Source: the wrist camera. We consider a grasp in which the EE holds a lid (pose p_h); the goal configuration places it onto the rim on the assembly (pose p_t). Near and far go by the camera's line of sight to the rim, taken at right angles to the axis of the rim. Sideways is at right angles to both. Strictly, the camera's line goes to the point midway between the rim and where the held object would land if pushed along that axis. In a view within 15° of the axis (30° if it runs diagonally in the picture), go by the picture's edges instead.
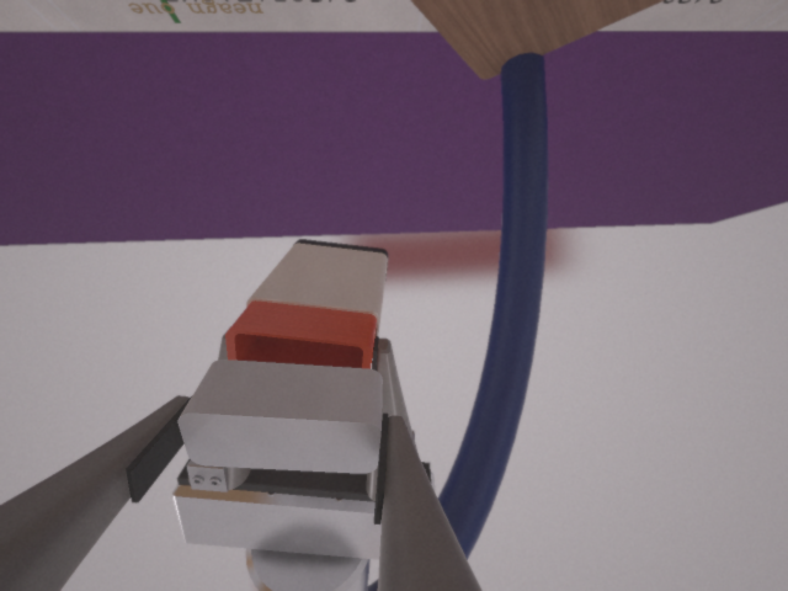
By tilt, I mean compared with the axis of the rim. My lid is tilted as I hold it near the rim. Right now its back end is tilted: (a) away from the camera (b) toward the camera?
a
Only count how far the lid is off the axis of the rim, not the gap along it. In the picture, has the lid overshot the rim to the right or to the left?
It has overshot to the right.
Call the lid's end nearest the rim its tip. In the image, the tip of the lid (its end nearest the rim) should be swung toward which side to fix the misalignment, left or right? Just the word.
right
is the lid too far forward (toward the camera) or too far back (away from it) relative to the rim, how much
too far back, 2.1 mm
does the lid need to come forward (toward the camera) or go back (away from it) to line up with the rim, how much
forward, 2.1 mm
